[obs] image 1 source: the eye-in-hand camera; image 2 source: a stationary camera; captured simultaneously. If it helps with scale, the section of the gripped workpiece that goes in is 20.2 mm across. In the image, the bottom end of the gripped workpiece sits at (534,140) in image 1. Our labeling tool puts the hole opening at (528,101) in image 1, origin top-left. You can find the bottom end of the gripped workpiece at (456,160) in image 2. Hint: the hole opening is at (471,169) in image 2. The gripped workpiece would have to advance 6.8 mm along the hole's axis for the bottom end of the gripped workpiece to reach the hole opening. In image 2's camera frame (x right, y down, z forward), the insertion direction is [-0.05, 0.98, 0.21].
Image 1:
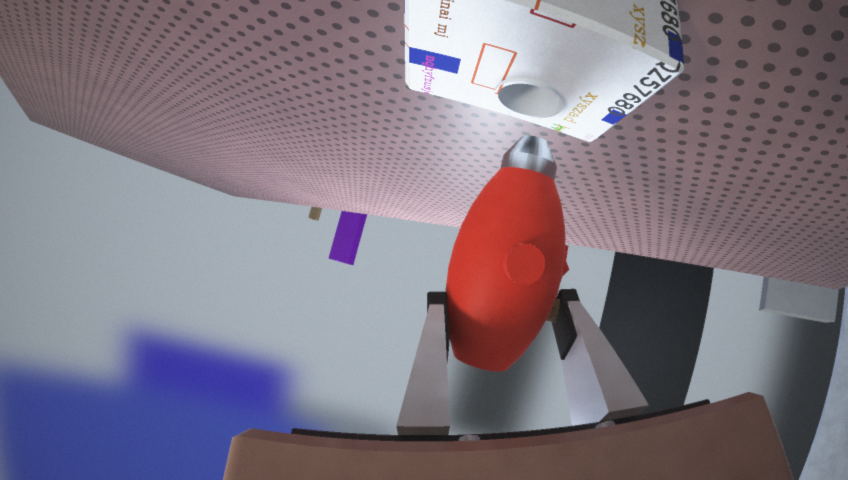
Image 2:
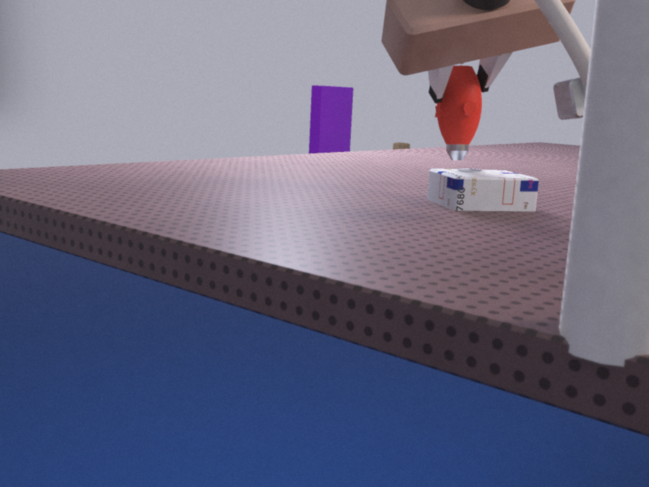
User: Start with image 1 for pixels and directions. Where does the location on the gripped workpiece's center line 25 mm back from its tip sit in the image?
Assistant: (520,205)
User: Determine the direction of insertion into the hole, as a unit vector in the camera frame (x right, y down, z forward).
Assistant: [0.25, -0.96, 0.11]
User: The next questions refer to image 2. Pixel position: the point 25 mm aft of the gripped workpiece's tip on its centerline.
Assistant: (458,132)
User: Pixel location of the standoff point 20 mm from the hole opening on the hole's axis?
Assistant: (473,147)
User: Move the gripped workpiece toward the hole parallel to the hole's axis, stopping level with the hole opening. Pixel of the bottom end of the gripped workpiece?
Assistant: (456,167)
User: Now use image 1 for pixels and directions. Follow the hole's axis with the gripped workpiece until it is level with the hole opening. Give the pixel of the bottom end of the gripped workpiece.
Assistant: (537,124)
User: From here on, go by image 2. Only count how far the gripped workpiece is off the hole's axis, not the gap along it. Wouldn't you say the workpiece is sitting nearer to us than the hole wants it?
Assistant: No
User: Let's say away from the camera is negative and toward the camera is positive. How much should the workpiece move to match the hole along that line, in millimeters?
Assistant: +10 mm
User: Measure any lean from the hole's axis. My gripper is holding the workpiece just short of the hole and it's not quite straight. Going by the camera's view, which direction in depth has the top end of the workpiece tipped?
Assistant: Away from the camera
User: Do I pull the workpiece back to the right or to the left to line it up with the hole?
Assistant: right
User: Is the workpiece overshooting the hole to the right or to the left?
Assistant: left
